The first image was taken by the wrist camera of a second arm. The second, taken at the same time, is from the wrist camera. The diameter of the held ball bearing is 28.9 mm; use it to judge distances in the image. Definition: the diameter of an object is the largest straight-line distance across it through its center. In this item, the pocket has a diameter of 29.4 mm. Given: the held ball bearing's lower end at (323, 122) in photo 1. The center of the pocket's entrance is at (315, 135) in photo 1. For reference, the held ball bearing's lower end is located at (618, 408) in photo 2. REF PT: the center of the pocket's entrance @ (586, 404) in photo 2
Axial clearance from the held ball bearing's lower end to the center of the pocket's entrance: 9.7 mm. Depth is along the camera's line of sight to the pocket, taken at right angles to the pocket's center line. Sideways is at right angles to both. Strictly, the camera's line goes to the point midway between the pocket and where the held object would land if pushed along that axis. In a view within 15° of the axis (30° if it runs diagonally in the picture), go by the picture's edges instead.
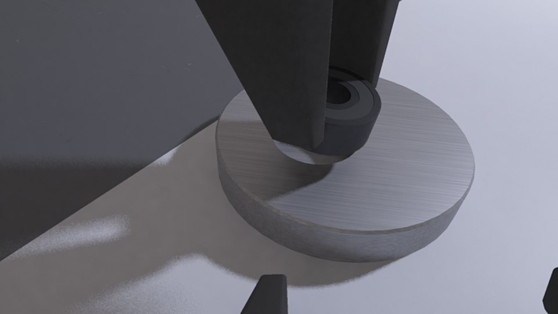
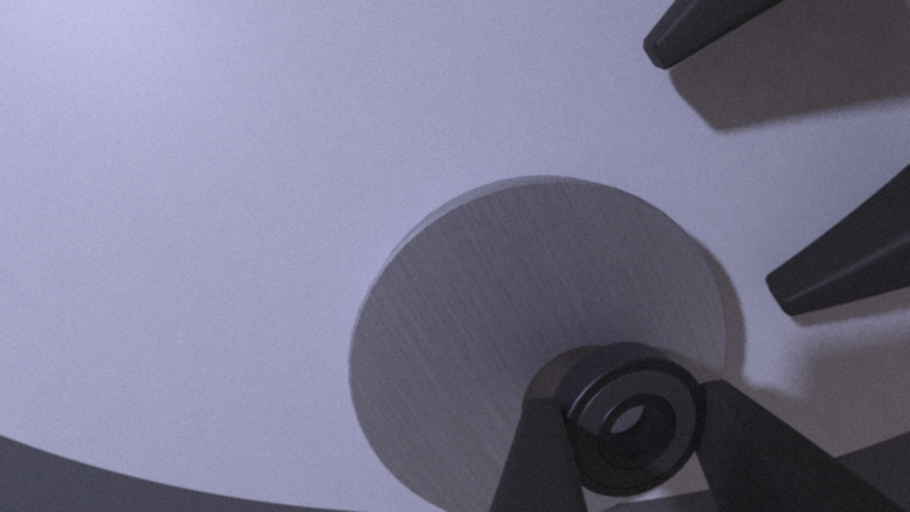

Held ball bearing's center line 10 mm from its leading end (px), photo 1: (331, 95)
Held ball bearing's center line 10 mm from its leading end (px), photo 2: (635, 429)

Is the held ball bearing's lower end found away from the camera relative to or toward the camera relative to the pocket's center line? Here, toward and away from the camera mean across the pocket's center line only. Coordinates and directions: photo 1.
Toward

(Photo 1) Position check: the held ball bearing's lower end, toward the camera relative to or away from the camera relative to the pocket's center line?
Toward
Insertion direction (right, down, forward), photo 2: [0.00, -0.21, 0.98]

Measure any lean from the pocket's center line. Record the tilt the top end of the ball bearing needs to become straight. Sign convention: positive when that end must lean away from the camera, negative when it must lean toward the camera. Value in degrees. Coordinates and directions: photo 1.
4°

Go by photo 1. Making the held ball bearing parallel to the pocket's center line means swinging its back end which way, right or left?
Left

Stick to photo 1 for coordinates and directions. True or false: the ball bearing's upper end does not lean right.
false
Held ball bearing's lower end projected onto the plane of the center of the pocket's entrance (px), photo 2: (605, 386)
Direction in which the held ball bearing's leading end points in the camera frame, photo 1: [-0.14, 0.68, 0.72]

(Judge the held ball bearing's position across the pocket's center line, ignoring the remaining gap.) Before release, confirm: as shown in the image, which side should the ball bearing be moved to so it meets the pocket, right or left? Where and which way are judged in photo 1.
Left

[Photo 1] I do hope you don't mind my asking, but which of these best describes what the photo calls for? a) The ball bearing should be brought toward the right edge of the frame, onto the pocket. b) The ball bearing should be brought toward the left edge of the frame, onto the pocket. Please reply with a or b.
b
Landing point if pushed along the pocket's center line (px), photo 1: (319, 146)
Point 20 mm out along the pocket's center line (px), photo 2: (611, 456)
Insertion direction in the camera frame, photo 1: [-0.04, 0.74, 0.67]
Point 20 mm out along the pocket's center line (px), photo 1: (322, 83)

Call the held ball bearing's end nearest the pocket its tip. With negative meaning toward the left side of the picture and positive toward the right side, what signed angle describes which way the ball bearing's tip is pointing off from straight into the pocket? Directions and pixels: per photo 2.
-4°

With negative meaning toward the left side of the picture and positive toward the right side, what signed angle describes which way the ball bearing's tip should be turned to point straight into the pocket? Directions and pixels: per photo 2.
+4°

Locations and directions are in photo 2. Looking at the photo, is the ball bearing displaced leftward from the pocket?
No

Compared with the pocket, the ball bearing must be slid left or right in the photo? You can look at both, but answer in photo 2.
Left
